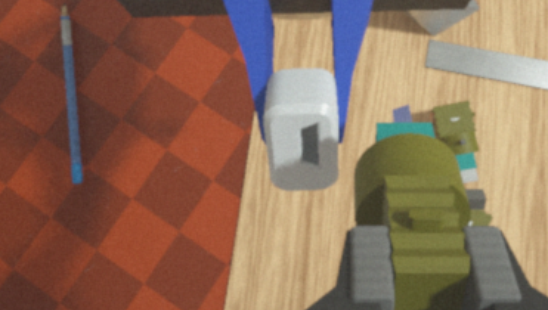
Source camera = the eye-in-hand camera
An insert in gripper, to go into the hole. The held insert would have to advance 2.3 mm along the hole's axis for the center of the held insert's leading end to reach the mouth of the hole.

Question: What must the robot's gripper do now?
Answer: Swing the insert's back end 3 degrees right, pivoting on its tip. Move the insert 26.5 mm left and 6.3 mm farther from the camera. Then guide it straight in.
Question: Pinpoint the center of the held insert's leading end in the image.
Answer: (399, 125)
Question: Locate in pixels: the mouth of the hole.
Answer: (309, 146)
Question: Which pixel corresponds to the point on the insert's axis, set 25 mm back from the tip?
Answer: (408, 189)
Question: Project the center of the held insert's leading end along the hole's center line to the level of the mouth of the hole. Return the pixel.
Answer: (397, 120)
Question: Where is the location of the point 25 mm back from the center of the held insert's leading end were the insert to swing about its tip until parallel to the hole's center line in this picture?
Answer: (413, 190)
